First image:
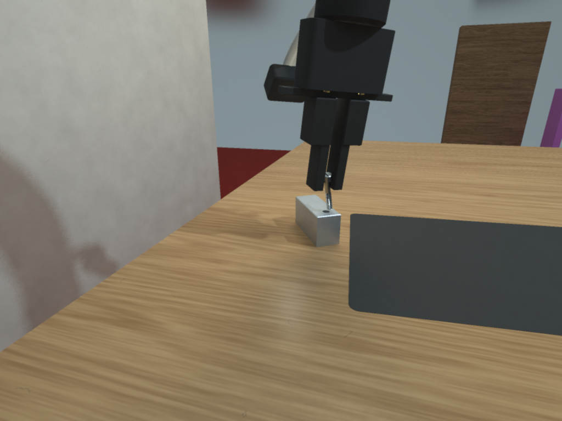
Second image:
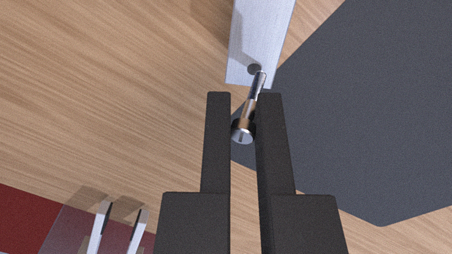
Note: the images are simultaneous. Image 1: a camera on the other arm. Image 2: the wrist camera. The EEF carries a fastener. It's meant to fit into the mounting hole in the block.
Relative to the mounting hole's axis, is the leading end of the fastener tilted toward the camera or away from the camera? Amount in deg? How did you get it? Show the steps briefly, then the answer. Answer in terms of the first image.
If it were straight, the fastener would be seen about 70° from end-on
It's seen about 58° from end-on
Its tail end leans 70 - 58 = 12° toward the camera, so its leading end points away from the camera
Final answer: away, 12°
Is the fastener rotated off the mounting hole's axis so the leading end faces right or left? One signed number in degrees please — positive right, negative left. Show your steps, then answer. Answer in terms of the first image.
Leading end at x=329, y=208
30 mm back along its center line: x=327, y=182
If it were straight, that would be at x=331, y=180
The difference has a component of 3.8 px left
At about 1.02 px/mm, that's 3.8 / 1.02 = 3.7 mm
Its tail end leans asin(3.7 / 30) = 7° that way, so its leading end points right
Final answer: 7
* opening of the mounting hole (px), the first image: x=326, y=211
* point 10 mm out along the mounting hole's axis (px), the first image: x=326, y=202
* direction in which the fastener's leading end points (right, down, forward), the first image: [0.15, 0.84, 0.52]
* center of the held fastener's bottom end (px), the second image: x=260, y=74
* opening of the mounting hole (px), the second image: x=254, y=69
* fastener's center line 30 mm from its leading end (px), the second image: x=246, y=120
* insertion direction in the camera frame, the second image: [0.08, -0.73, 0.68]
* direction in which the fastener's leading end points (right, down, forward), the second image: [0.29, -0.78, 0.55]
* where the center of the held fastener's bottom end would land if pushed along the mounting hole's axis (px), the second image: x=260, y=71
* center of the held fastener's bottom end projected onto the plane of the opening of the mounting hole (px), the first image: x=329, y=211
